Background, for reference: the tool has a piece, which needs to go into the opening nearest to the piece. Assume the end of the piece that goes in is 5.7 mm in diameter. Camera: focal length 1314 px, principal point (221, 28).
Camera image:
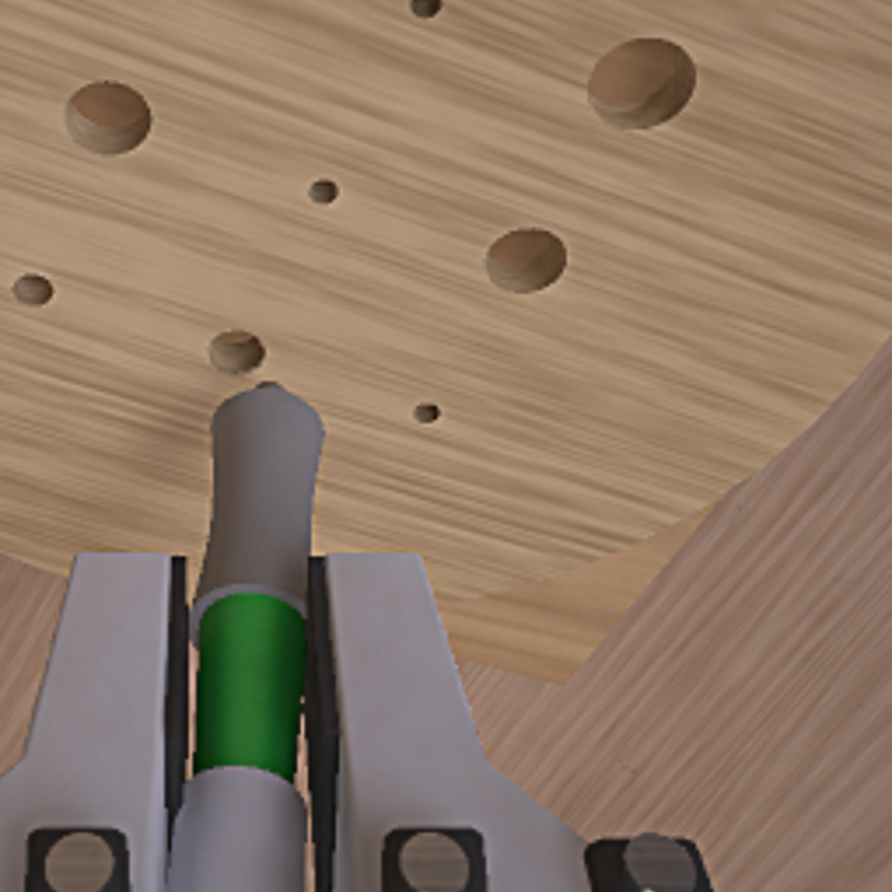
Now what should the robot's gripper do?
Tilt the piece's back end 5 degrees right, pivoting on its tip. Move the piece 4 mm left and 2 mm towards the camera. Then push it straight in.
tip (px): (269, 393)
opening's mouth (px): (235, 353)
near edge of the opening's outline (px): (234, 332)
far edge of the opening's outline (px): (236, 374)
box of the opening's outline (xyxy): [207, 332, 263, 374]
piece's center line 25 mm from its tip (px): (257, 574)
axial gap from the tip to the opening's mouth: 4 mm
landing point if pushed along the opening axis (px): (268, 367)
